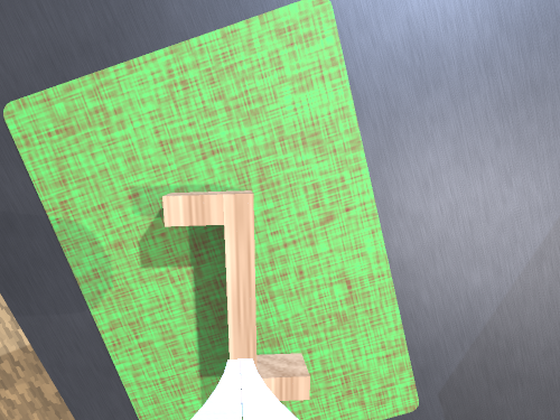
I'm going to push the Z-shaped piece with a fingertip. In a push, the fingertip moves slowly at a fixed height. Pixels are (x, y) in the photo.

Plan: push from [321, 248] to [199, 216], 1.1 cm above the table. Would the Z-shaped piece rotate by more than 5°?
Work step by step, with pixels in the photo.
In the photo, it goes mostly left.
The center of mass is at [241, 297].
The push's line passes above the center of mass.
Pushing left, above the center of mass, turns it counterclockwise.
Answer: Yes.
